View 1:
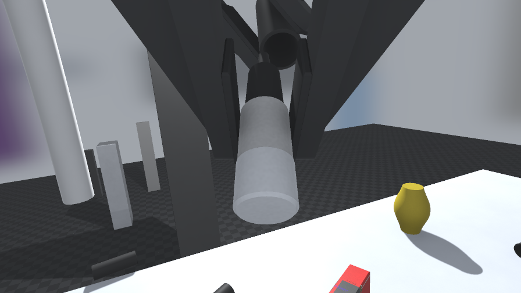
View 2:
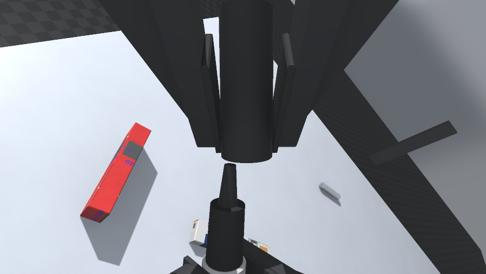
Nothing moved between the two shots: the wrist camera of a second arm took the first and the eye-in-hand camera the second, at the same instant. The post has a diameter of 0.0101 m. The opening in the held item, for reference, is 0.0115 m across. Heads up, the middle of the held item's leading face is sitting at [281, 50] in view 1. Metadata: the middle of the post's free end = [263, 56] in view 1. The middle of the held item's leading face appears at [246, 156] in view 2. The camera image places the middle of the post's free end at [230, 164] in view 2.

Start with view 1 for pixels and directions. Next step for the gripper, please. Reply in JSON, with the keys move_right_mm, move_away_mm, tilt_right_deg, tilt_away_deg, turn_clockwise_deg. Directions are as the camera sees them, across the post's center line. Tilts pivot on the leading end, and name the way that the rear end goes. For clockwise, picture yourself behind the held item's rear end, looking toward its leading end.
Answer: {"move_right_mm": -5.5, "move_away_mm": 0.5, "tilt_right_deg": 3, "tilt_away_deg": -3, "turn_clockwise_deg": 0}
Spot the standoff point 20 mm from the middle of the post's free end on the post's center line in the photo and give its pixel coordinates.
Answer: [263, 25]
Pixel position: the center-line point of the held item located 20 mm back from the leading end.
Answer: [275, 24]
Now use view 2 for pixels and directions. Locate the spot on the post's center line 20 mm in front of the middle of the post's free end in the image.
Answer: [235, 84]
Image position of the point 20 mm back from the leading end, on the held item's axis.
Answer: [246, 80]
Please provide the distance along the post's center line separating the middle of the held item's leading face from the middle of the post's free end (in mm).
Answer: 1.4
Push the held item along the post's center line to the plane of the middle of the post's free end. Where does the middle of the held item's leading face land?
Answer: [246, 162]
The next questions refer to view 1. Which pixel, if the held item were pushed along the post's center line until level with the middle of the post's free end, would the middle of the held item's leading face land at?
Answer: [281, 53]
